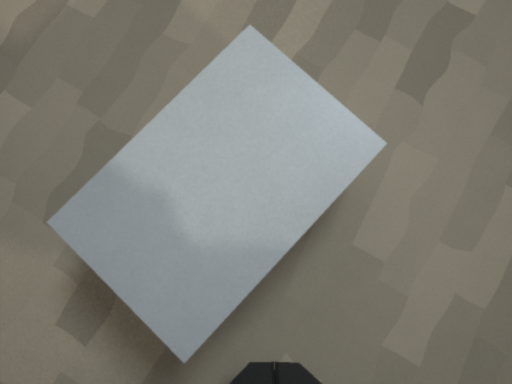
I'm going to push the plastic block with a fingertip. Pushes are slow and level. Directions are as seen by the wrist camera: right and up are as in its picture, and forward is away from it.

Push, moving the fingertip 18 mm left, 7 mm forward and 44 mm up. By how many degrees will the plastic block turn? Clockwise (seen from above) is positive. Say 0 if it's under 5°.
34
